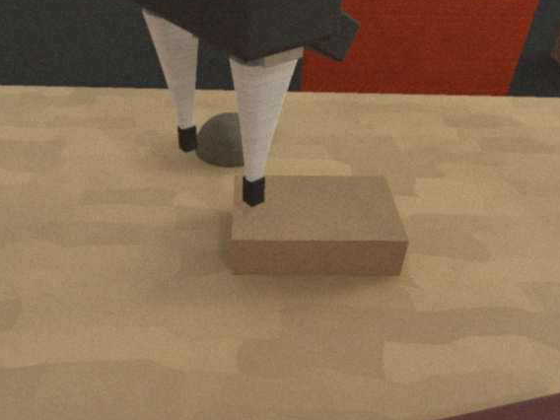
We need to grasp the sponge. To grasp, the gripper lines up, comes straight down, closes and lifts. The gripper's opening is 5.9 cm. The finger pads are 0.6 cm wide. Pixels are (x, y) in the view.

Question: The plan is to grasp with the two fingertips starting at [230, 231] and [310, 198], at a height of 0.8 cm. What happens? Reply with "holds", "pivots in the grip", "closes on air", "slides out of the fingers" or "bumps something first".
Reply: bumps something first
